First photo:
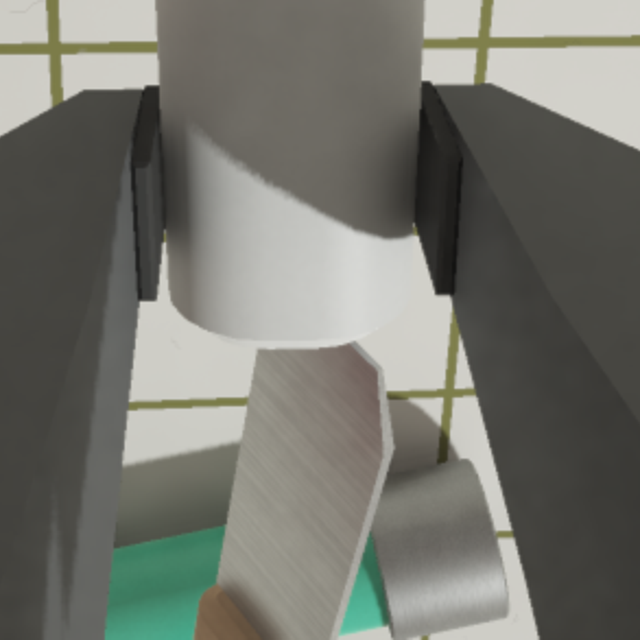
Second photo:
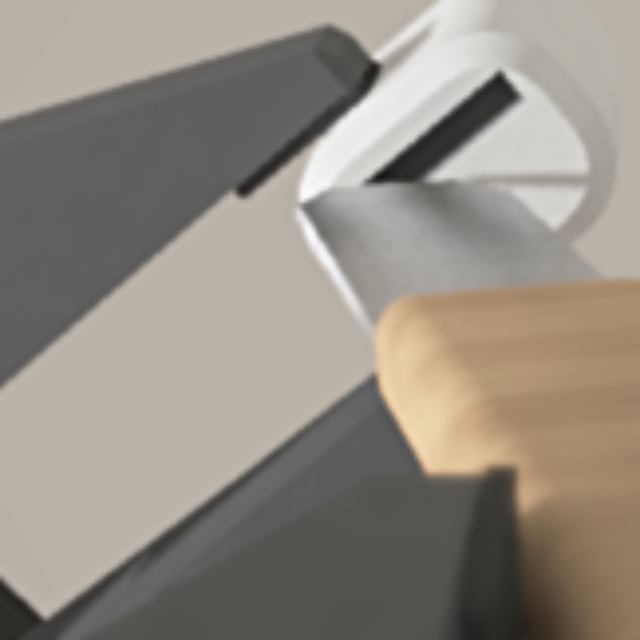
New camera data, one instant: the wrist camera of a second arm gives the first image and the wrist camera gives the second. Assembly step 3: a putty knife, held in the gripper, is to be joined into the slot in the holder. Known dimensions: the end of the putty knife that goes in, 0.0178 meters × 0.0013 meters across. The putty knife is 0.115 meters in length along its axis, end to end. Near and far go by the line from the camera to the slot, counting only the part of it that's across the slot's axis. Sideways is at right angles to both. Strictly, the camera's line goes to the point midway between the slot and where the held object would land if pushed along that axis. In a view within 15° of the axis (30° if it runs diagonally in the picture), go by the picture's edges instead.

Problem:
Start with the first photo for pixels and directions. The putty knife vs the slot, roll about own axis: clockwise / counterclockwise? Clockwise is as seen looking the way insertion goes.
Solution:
Clockwise
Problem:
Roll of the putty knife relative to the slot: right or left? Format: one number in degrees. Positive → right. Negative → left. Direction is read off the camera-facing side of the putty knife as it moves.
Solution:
38
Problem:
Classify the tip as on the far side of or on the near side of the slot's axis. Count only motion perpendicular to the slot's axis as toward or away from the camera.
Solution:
Near side
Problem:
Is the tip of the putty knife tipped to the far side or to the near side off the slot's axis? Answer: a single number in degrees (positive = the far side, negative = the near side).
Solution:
-13
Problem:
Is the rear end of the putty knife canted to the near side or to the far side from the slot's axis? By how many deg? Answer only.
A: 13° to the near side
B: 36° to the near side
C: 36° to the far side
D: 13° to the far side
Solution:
D
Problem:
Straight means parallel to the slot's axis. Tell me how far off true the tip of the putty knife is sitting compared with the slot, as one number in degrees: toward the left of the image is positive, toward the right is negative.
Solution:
-8°
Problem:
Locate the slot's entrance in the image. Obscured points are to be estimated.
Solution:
(331, 271)
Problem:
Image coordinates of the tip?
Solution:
(338, 328)
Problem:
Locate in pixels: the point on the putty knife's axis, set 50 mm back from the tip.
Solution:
(270, 622)
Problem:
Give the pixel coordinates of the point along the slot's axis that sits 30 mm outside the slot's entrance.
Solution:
(326, 525)
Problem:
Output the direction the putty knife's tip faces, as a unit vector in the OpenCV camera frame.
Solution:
[0.12, -0.78, -0.61]
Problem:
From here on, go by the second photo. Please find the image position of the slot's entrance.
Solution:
(427, 155)
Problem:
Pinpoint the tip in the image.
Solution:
(390, 187)
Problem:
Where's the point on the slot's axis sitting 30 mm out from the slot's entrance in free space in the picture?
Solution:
(391, 250)
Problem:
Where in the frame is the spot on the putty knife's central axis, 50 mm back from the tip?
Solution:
(508, 327)
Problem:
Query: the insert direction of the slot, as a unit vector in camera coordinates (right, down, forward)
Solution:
[-0.04, -0.41, 0.91]
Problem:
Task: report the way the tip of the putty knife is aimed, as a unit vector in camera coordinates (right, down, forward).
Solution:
[-0.30, -0.34, 0.89]
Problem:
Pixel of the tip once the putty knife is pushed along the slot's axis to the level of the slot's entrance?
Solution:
(395, 175)
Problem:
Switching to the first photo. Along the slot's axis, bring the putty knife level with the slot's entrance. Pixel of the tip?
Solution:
(338, 290)
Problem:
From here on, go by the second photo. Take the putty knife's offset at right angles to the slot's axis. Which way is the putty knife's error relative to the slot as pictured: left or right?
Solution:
Left
